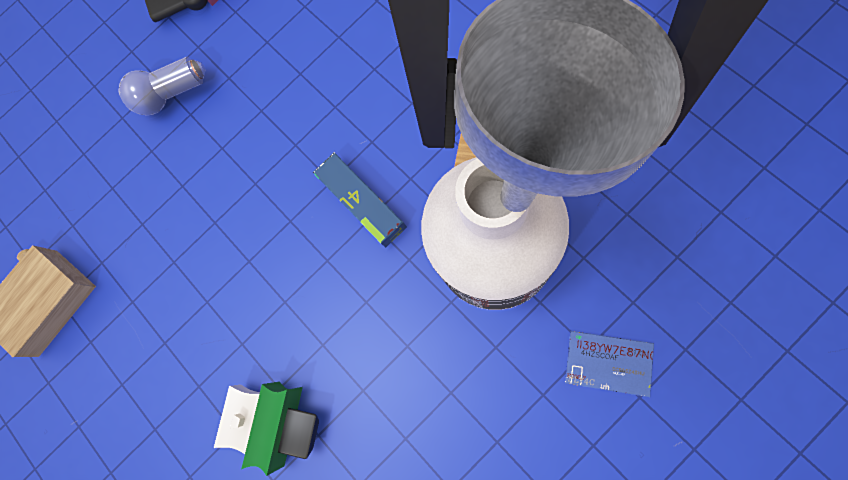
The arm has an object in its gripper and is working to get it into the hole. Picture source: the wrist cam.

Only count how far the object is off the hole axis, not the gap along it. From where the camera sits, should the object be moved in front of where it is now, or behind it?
behind
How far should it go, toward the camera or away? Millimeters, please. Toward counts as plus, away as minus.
-4.7 mm
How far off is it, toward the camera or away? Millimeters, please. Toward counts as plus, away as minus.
+4.7 mm
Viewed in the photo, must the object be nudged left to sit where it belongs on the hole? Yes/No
Yes
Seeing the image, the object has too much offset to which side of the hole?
The right
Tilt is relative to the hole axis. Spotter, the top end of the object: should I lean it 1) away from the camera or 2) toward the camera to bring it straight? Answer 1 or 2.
2
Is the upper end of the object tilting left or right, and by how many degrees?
Right, 7 degrees
